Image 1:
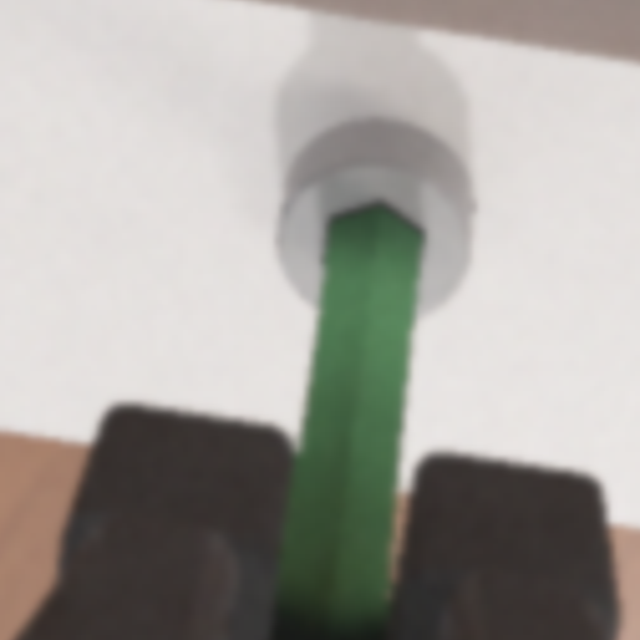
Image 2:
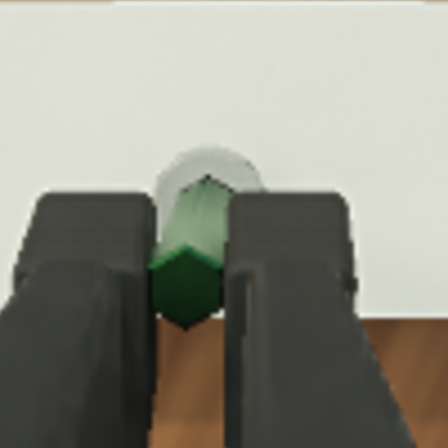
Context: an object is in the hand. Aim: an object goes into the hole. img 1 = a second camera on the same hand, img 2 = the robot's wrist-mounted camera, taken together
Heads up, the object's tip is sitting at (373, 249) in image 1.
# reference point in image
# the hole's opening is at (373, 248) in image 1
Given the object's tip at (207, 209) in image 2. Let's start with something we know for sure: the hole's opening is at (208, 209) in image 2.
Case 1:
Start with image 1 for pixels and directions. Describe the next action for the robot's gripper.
It's lined up and straight, so push it straight in.
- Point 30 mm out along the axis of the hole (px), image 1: (333, 576)
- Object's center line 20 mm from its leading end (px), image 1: (348, 456)
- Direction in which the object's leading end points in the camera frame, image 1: [0.04, -0.58, 0.82]
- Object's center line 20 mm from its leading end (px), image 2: (199, 238)
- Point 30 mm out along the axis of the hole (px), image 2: (194, 255)
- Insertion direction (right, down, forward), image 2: [0.00, -0.12, 0.99]
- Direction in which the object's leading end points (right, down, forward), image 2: [0.00, -0.12, 0.99]
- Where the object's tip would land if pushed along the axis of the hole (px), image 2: (207, 209)
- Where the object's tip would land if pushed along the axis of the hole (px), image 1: (374, 248)
